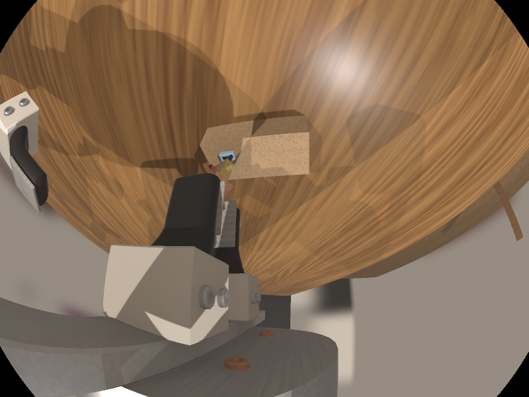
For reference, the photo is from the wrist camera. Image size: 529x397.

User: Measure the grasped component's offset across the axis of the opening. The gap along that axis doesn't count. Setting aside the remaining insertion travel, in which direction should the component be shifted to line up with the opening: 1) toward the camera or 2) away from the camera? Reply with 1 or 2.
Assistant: 2

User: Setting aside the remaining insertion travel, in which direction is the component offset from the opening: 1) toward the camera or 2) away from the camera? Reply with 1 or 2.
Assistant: 1

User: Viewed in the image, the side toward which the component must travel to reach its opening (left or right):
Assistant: Left

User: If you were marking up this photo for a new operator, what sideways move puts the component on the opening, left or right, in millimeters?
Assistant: Left, 1.2 mm

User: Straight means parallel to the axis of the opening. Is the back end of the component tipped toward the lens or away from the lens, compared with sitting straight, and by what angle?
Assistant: Toward the lens, 5°

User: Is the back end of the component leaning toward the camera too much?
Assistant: Yes

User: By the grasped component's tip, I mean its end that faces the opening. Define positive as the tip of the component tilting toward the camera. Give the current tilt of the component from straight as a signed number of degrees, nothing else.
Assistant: -5

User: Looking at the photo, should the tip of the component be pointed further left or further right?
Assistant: It should be pointed further left.

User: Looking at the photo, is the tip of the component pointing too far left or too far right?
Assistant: It's pointing too far right.

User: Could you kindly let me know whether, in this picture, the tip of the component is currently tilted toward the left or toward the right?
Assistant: The tip is tilted toward the right.
